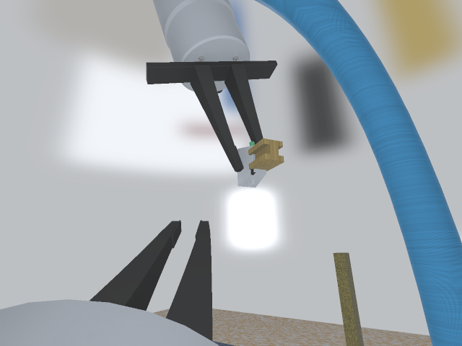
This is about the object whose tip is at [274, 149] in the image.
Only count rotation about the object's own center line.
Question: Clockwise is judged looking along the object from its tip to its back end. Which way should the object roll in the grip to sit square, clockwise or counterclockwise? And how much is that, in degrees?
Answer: counterclockwise, 16 degrees

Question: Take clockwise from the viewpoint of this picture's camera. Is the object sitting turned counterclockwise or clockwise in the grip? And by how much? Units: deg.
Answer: clockwise, 16 degrees

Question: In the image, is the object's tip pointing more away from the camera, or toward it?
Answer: toward

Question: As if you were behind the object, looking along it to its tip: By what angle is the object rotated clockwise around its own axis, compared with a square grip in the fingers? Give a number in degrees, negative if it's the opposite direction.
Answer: -16

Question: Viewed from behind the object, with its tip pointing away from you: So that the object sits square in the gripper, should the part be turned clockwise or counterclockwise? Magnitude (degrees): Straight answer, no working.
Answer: clockwise, 16 degrees
